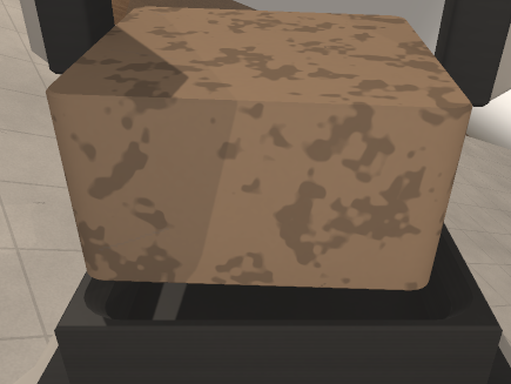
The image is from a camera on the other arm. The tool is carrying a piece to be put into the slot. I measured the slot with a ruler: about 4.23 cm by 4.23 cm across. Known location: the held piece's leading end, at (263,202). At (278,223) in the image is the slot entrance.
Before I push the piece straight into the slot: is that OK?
No. Swing the piece's back end 3 degrees away from the camera, pivoting on its leading end. Move the piece 2.1 mm right and 1.3 mm away from the camera. Then slide it straight in.

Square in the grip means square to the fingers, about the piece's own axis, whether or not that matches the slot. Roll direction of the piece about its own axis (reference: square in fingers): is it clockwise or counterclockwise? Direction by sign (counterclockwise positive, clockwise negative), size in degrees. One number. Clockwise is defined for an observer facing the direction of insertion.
7

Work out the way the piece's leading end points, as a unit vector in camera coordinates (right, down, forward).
[-0.03, 0.79, 0.62]

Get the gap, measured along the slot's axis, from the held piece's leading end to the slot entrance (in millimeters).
4.0

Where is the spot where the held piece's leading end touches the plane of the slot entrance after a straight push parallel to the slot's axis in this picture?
(263,227)

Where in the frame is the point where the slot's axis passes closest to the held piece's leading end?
(278,198)

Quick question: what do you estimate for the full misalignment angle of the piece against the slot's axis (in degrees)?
4
